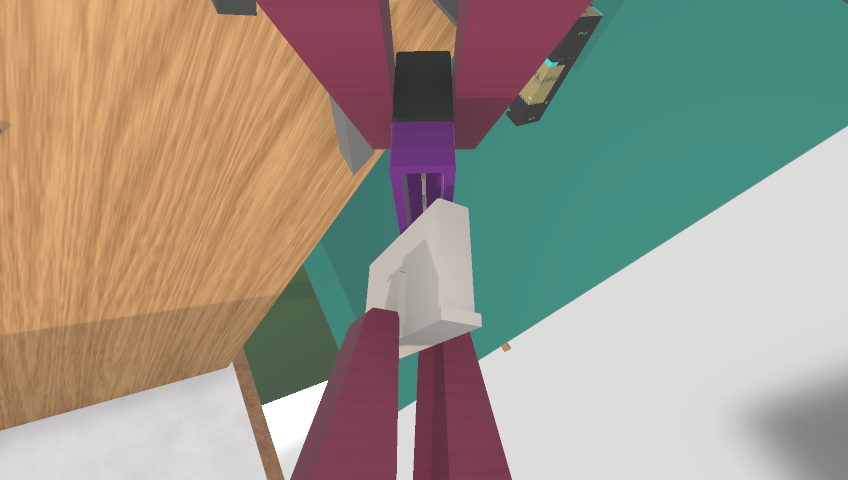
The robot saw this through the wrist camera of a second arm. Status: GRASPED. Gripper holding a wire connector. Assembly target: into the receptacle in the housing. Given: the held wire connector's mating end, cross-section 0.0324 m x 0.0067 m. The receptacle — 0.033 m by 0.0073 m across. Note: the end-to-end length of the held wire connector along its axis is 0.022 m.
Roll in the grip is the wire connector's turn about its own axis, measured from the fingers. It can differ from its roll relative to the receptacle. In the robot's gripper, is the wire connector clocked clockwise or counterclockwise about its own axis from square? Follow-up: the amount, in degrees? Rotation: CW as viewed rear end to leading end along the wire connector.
0°

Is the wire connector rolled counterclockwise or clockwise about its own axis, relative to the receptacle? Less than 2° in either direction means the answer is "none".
Clockwise

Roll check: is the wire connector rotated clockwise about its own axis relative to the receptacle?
Yes

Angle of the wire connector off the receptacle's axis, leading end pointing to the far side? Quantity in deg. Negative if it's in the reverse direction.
2

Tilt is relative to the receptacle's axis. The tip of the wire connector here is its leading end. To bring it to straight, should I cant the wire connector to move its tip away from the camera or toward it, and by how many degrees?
Tip toward the camera, 2°

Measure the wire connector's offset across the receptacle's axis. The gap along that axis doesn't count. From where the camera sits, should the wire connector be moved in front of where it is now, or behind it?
in front

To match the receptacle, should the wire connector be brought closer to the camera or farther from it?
Closer

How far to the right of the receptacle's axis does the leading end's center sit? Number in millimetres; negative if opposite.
-2.5

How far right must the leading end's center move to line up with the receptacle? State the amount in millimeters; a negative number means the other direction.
2.5
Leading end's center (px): (412, 240)
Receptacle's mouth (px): (424, 222)
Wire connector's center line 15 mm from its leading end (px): (410, 308)
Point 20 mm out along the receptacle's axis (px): (424, 316)
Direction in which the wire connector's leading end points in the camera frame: [0.01, -0.87, 0.49]
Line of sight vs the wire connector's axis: 61°
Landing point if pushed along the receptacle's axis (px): (412, 228)
